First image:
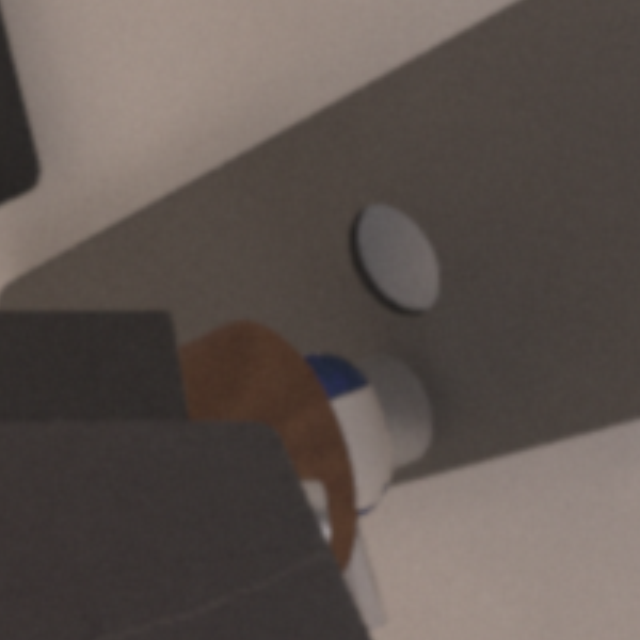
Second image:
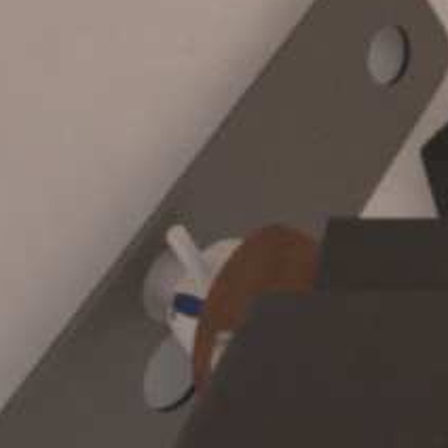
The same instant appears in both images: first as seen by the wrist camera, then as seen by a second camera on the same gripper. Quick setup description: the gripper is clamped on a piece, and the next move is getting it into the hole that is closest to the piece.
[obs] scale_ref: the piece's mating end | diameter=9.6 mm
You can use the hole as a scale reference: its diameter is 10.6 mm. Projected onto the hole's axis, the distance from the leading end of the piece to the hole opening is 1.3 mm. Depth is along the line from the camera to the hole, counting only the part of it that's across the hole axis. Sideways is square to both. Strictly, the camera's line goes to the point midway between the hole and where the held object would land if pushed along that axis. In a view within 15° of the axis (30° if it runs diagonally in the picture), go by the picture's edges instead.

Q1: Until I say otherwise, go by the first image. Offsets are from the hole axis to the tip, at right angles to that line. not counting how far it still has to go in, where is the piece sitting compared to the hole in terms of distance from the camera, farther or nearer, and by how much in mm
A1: farther, 8.7 mm
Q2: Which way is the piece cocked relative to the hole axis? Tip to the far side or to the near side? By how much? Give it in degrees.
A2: 2° to the near side
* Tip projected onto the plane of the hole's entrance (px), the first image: [405, 399]
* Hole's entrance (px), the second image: [176, 370]
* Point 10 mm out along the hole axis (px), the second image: [222, 393]
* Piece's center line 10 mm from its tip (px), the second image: [223, 302]
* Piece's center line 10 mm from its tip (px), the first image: [317, 436]
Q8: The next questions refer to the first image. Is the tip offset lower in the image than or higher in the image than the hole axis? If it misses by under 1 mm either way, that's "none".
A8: Lower
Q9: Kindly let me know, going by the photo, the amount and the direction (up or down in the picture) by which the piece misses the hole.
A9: Down, 10.8 mm
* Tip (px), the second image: [167, 281]
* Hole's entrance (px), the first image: [392, 260]
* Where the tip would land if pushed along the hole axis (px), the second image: [162, 278]
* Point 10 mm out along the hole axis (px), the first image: [323, 303]
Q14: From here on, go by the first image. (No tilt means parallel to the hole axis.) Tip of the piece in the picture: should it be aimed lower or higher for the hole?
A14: higher
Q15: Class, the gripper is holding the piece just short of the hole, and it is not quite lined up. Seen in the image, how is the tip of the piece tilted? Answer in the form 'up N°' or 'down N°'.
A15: down 10°
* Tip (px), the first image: [397, 405]
